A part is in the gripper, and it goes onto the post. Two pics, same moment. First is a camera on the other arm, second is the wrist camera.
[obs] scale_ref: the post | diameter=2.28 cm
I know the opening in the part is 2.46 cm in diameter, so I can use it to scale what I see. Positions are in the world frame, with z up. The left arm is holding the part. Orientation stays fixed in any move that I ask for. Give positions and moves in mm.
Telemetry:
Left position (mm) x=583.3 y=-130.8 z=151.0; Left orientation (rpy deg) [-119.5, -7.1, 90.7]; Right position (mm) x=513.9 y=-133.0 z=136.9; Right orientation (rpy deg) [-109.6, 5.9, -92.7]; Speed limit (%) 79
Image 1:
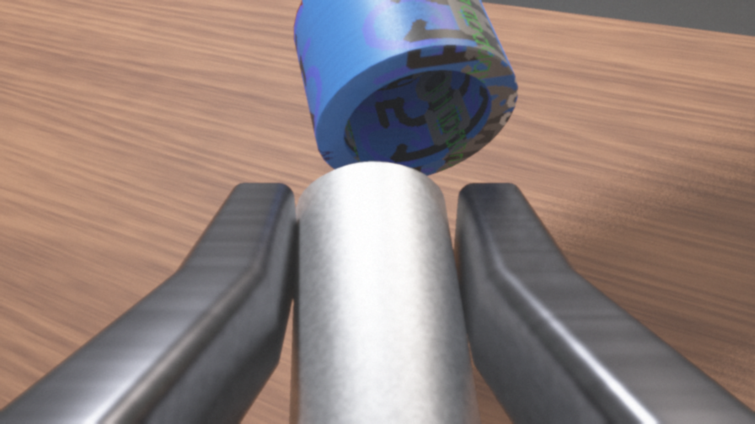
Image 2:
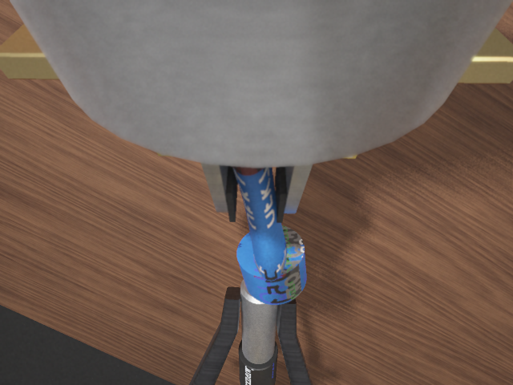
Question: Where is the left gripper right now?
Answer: x=583.3 y=-130.8 z=151.0

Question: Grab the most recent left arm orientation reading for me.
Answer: [-119.5, -7.1, 90.7]
